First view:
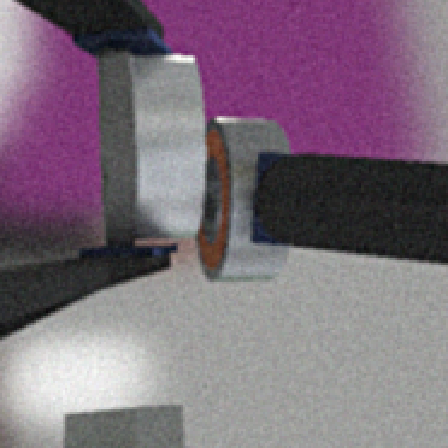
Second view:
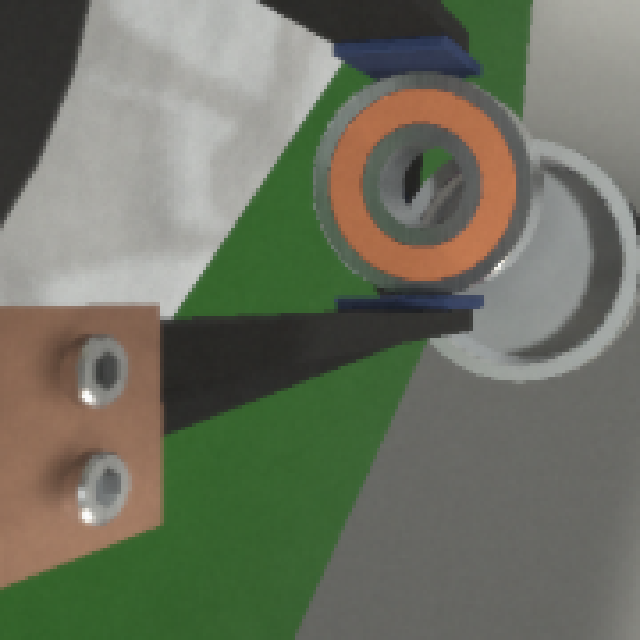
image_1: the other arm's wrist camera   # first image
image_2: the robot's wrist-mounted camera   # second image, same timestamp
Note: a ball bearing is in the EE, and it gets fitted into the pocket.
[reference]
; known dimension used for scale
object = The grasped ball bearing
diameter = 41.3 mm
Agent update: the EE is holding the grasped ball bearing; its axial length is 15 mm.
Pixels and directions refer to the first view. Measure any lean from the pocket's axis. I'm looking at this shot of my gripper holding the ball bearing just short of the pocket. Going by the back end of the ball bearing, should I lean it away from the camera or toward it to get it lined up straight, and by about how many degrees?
Toward the camera, 3°
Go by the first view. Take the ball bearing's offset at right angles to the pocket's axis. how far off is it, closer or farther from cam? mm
closer, 15.8 mm
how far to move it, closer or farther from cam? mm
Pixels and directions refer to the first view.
farther, 15.8 mm
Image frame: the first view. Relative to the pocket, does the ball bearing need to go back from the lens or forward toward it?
Back from the lens, 15.8 mm.
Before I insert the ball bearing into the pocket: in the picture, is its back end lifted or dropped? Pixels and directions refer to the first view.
Dropped
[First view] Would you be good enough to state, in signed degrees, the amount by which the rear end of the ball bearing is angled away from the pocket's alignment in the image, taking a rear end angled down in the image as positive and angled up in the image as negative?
+2°
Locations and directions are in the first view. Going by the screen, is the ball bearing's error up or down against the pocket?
The error is down on the screen.
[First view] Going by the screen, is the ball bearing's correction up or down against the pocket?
The correction is up on the screen.
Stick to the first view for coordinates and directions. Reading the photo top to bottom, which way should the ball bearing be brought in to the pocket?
Toward the top
